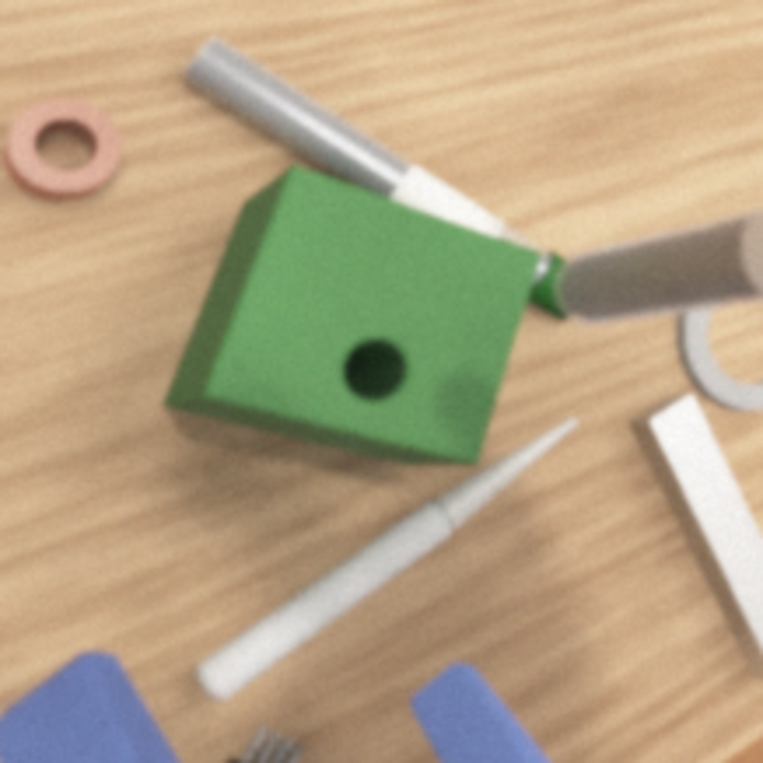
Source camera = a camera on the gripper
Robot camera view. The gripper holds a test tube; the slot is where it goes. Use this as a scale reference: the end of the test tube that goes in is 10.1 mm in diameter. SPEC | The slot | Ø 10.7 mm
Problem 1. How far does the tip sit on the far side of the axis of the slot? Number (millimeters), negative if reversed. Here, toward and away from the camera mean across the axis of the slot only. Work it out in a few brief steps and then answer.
Tip at (585, 289), slot at (376, 369)
Gap along the axis ≈ 76.1 mm
Pushed straight in, it lands at (411, 334)
Its miss has a component of 41.5 px farther from the camera
Scale that way ≈ 5.87 px/mm
Offset = 41.5 / 5.87 = 7.1 mm
Answer: +7.1
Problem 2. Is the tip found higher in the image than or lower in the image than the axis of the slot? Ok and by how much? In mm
4.6 mm higher
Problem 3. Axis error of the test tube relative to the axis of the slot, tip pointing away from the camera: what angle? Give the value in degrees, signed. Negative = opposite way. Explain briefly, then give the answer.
If it were straight, the test tube would be seen about 24° from end-on
It's seen about 28° from end-on
Its tail end leans 28 - 24 = 4° farther from the camera, so its tip points closer to the camera
Answer: -4
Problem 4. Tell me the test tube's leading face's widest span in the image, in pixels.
68
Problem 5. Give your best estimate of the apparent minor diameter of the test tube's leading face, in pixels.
61
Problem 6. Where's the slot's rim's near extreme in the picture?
(344, 377)
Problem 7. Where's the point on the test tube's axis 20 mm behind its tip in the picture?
(662, 274)
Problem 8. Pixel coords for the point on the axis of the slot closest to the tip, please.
(542, 334)
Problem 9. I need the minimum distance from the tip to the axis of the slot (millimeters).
8.4
